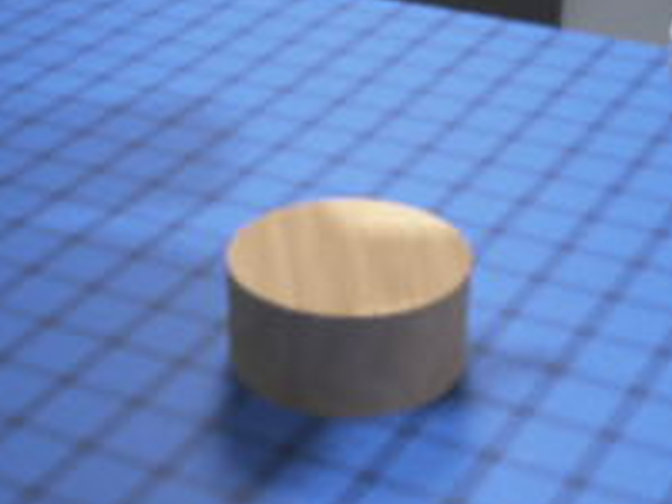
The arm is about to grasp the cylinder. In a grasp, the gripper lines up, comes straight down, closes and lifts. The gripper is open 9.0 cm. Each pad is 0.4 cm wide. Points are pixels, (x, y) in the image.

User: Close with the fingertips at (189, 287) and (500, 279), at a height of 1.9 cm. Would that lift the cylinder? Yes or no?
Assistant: Yes
